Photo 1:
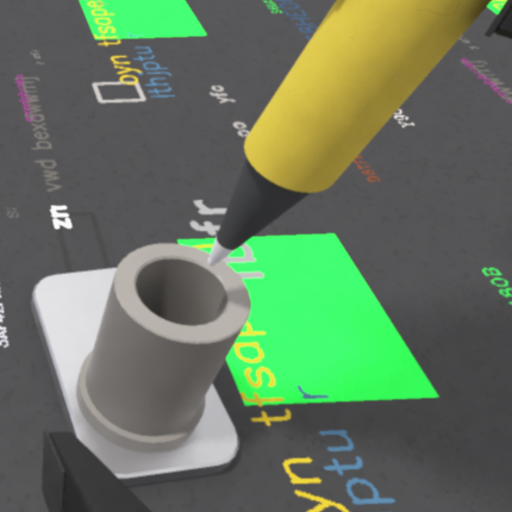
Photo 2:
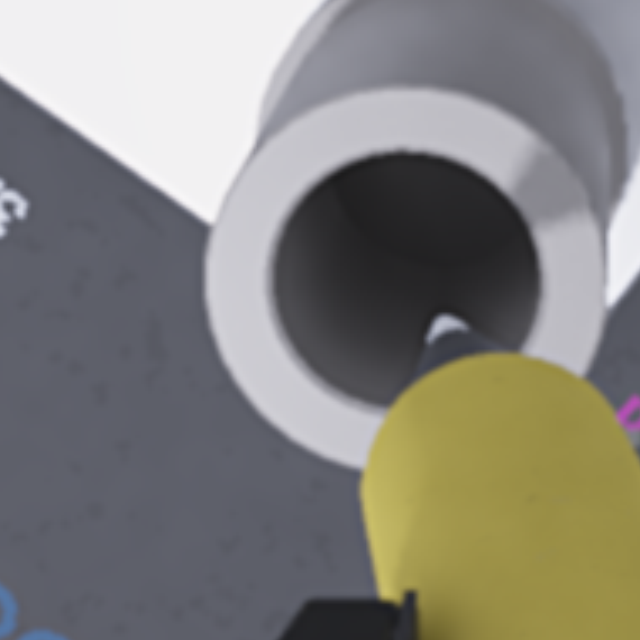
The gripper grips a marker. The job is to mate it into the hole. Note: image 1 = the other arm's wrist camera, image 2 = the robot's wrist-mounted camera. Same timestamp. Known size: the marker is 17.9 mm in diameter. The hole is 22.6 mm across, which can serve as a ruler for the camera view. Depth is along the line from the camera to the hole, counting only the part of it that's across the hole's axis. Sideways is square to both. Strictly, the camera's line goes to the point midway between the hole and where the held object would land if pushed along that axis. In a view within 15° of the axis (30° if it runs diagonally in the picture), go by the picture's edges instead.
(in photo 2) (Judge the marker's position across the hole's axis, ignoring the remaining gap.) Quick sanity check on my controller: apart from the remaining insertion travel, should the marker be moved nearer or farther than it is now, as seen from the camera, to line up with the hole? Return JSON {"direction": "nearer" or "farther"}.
{"direction": "farther"}
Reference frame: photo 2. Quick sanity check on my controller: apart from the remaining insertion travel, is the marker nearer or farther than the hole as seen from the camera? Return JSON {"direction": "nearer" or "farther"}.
{"direction": "nearer"}
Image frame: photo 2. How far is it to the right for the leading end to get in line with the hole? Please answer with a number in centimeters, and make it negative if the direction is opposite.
-0.38
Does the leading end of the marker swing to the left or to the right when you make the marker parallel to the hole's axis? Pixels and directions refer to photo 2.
right
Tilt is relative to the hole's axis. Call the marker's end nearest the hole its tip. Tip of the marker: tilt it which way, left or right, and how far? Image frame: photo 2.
9.1° to the right
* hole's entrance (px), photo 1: (181, 289)
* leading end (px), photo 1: (211, 263)
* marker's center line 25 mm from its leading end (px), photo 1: (265, 190)
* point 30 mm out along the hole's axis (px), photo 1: (218, 199)
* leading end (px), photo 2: (445, 327)
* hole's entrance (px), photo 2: (406, 283)
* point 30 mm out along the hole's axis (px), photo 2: (375, 402)
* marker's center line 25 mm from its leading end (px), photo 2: (482, 435)
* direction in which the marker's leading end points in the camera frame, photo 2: [-0.16, -0.18, 0.97]
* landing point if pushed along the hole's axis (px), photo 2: (454, 282)
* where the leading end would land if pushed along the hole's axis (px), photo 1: (196, 297)
